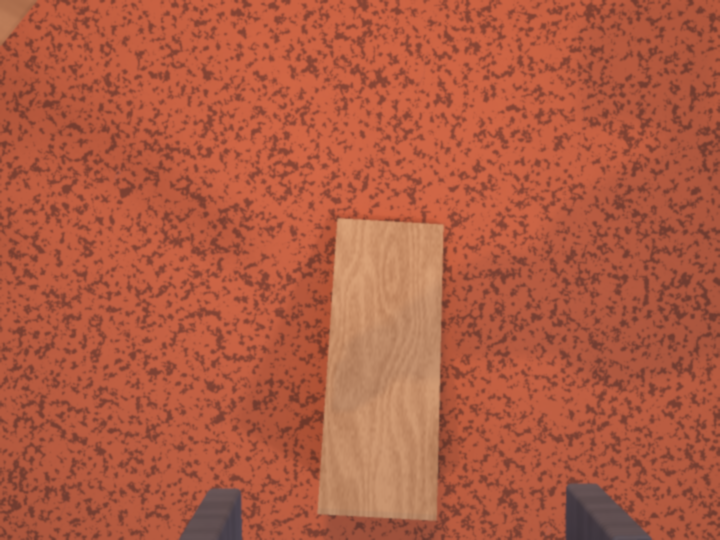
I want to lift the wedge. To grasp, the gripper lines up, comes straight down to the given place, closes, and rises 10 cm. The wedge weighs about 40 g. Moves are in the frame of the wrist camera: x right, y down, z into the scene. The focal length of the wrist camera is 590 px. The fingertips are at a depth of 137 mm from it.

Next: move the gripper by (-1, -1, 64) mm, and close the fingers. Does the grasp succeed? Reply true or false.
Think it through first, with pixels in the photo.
Open fingertips: (276, 435) and (496, 432)
Their height above the table: 23 mm
Way in: clear.
The fingers overlap it by 3 mm from their tips.
Width at the pads: 39 mm
Once gripped, the pads press on it about 5° from head-on.
Weight: about 40 g
Center of mass: (381, 394), 12 mm horizontally from the middle of where it's gripped
The pads can hold that.
Answer: true
